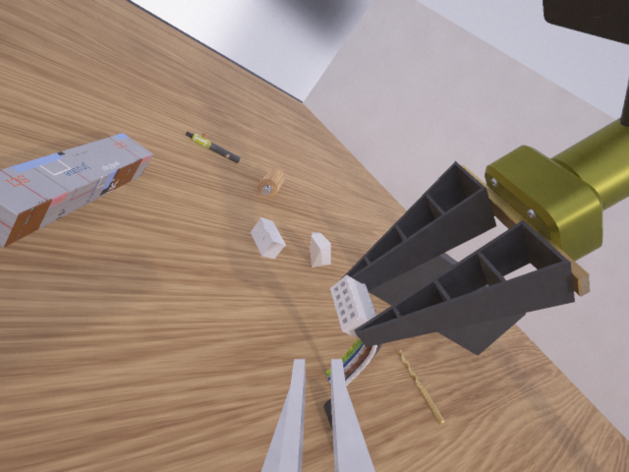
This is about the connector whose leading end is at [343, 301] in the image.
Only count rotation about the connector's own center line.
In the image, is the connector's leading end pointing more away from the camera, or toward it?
Toward

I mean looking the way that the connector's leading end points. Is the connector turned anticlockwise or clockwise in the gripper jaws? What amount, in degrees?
7 degrees anticlockwise

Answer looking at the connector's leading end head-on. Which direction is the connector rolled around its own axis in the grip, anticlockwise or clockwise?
Clockwise
